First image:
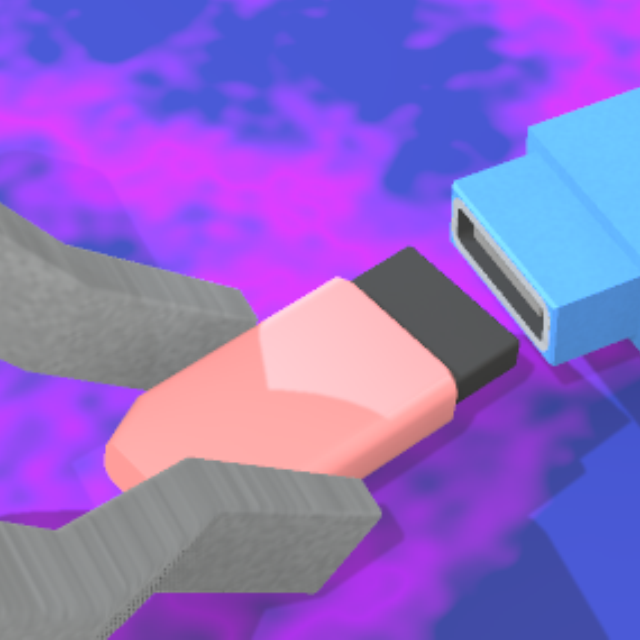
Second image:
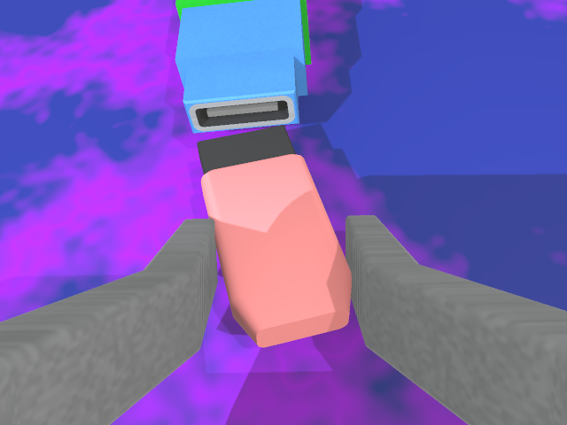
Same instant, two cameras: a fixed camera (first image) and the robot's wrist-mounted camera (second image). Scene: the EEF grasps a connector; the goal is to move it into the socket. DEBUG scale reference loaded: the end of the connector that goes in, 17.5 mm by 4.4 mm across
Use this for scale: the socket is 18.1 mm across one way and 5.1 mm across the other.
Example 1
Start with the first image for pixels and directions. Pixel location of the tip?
(462, 304)
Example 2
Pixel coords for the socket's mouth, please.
(499, 273)
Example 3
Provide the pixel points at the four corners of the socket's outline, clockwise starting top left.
(458, 205), (544, 310), (542, 344), (457, 238)
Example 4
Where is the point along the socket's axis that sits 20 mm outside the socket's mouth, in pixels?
(334, 335)
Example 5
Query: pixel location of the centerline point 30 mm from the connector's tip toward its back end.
(250, 437)
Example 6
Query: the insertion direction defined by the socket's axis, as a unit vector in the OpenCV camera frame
[0.89, -0.30, 0.33]
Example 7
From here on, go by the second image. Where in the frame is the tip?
(241, 140)
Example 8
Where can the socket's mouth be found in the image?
(242, 113)
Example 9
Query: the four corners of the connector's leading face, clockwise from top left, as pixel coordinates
(196, 140), (284, 123), (284, 140), (199, 157)
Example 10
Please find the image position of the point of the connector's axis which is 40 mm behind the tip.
(297, 311)
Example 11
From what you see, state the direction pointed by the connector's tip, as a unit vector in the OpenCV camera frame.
[-0.25, -0.73, 0.63]
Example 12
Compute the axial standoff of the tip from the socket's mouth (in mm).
4.1 mm
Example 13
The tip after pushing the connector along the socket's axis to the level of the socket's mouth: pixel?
(242, 126)
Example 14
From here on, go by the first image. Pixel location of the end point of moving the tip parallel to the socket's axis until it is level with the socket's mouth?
(495, 291)
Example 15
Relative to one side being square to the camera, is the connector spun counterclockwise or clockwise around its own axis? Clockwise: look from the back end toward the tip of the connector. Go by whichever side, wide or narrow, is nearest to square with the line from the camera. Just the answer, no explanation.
Counterclockwise
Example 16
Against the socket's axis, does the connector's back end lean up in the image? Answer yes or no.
No
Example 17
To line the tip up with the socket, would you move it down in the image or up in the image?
Up
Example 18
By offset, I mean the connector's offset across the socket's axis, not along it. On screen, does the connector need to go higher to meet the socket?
Yes
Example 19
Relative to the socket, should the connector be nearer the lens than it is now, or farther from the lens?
Nearer
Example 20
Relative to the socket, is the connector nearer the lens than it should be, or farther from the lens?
Farther
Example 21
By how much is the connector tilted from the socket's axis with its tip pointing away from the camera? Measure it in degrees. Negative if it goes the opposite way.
10
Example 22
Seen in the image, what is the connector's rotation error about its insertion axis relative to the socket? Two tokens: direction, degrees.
clockwise 6
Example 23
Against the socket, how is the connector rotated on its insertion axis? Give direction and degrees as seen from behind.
Clockwise 6°
